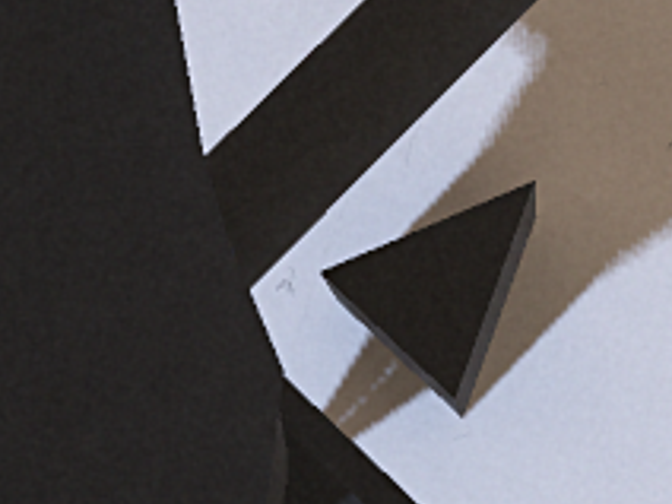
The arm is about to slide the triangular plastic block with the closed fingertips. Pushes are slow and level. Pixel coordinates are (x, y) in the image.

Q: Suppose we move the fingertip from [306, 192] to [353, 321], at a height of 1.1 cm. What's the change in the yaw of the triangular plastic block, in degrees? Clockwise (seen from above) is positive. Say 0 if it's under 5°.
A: -41
